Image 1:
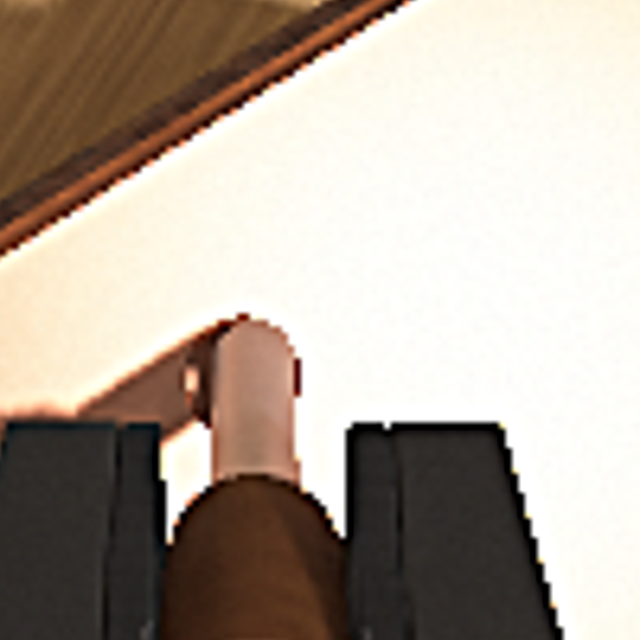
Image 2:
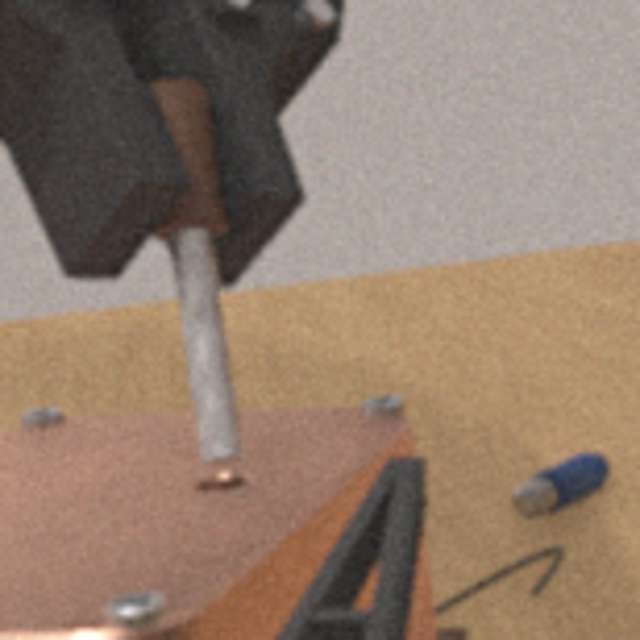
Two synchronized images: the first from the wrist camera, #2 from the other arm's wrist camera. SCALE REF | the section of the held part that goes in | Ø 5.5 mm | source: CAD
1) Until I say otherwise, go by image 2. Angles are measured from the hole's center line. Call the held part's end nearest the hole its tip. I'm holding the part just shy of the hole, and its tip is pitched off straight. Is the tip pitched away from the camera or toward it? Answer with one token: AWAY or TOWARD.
TOWARD
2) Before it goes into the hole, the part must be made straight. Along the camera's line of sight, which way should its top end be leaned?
Toward the camera
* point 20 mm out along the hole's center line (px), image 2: (199, 332)
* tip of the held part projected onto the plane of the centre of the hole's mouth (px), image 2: (226, 483)
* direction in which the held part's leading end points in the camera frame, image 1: [0.00, -0.10, 1.00]
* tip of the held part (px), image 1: (254, 356)
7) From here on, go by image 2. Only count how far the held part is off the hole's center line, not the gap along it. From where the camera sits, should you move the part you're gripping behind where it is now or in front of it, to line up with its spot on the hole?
Behind
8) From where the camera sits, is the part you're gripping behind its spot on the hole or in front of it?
In front
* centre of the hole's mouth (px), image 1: (242, 377)
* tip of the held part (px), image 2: (223, 460)
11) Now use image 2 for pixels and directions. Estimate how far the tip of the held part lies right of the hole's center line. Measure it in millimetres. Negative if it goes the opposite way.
0.7
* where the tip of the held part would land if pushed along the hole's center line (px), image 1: (244, 356)
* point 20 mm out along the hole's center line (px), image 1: (318, 380)
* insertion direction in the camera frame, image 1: [-0.24, 0.25, 0.94]
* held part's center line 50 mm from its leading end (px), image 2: (169, 94)
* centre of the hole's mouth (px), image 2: (221, 481)
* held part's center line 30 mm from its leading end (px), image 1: (254, 550)
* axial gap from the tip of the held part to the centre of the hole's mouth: 3.1 mm
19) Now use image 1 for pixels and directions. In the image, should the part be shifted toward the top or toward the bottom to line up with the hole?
Toward the bottom
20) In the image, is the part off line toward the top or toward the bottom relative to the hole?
Toward the top
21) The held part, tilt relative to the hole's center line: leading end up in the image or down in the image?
up
